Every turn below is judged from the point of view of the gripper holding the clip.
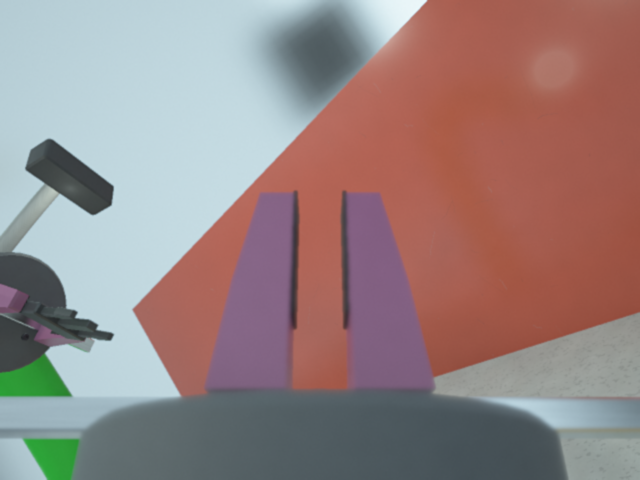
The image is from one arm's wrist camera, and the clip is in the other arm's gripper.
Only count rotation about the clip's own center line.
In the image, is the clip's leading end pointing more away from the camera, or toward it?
Toward

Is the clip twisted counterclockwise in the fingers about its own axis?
Yes
